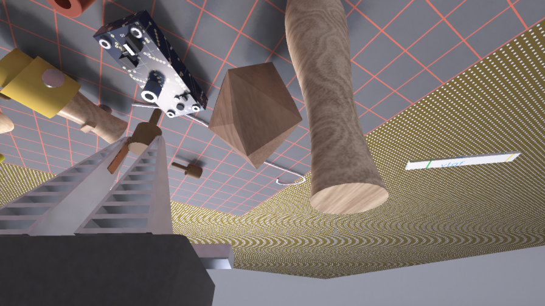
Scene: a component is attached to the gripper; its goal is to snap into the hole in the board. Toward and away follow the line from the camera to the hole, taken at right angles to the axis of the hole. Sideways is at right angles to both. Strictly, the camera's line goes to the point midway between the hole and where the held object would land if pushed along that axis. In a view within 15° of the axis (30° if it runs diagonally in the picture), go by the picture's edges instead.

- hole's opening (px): [149, 96]
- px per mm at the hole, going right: 1.6
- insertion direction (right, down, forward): [0.01, -0.81, 0.59]
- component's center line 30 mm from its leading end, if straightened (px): [144, 142]
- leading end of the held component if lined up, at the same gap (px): [144, 107]
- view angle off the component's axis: 48°
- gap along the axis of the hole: 11.0 mm
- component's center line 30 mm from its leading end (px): [144, 141]
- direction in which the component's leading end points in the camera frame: [0.00, -0.79, 0.61]
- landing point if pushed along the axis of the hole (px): [163, 99]
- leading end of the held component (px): [158, 109]
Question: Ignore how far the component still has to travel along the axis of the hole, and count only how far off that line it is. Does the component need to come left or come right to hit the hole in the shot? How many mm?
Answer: Left, 8.9 mm
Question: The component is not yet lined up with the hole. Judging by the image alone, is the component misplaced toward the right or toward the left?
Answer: Toward the right
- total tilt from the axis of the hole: 2°
